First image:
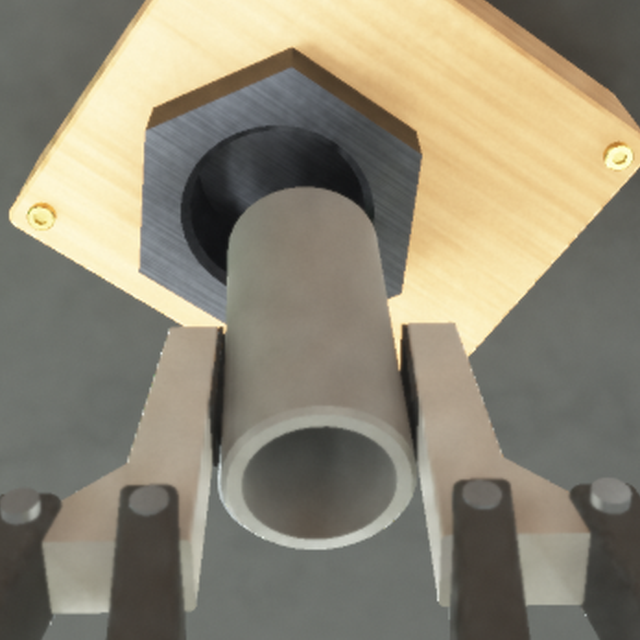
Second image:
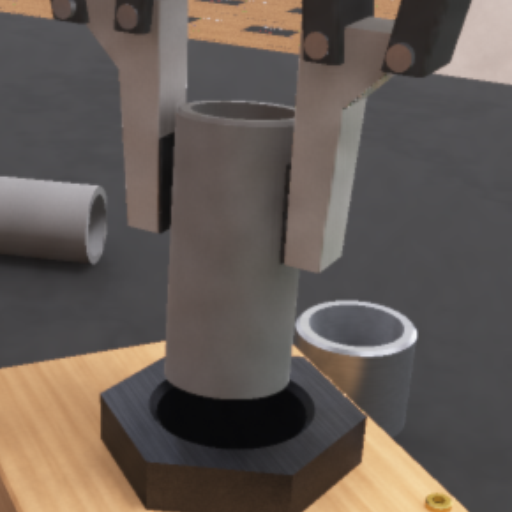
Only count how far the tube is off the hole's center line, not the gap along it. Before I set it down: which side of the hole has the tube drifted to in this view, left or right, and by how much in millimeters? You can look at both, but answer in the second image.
Left, 1.4 millimeters

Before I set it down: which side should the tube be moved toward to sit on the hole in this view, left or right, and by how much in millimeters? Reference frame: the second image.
Right, 1.4 millimeters

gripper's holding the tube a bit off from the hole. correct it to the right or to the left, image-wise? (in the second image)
to the right

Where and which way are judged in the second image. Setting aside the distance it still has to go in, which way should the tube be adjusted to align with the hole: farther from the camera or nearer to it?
Nearer

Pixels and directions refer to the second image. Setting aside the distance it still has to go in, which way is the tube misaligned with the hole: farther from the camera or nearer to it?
Farther

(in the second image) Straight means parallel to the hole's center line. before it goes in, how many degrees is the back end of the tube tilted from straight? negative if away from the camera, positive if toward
-7°

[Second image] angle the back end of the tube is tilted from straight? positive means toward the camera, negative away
-7°
